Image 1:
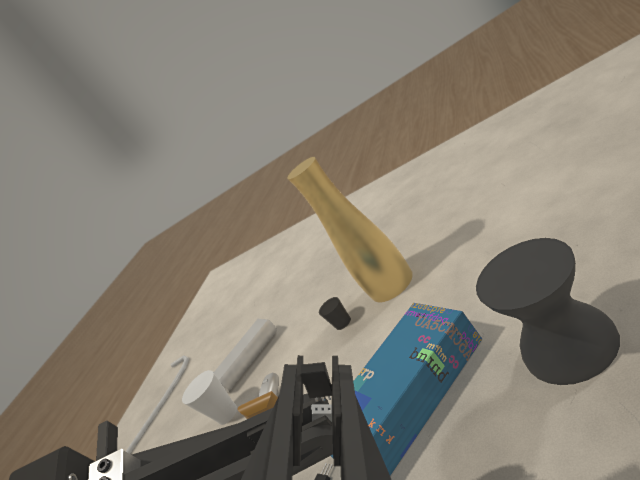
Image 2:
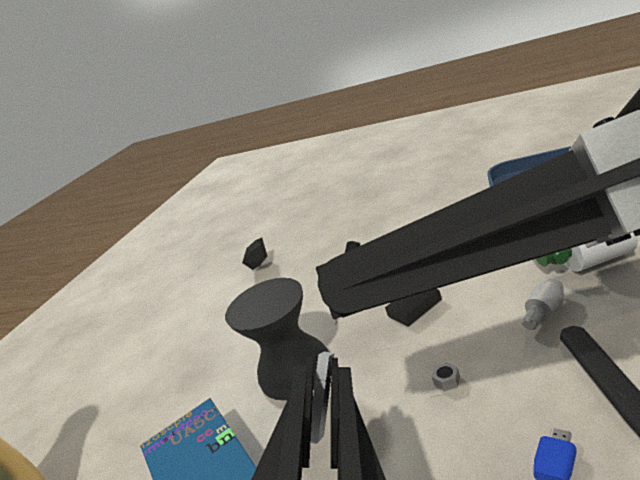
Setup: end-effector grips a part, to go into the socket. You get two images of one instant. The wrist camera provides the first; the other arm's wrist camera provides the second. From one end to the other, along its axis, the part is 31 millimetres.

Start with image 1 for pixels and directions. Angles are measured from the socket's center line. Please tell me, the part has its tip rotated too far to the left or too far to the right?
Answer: Too far to the right.
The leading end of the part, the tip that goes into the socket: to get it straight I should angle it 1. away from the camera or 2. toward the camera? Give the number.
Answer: 2
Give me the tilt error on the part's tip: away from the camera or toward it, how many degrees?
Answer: Away from the camera, 8°
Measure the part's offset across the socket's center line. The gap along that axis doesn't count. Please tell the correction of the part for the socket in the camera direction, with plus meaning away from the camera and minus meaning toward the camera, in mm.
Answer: +1.6 mm
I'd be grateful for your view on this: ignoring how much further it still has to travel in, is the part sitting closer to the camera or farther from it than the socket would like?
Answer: closer
